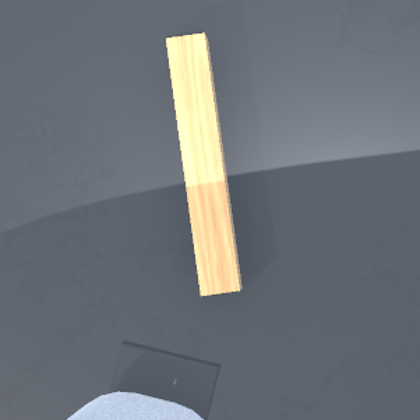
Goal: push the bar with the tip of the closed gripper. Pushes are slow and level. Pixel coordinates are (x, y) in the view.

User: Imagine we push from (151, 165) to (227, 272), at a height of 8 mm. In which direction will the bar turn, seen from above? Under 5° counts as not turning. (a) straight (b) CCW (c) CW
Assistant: b
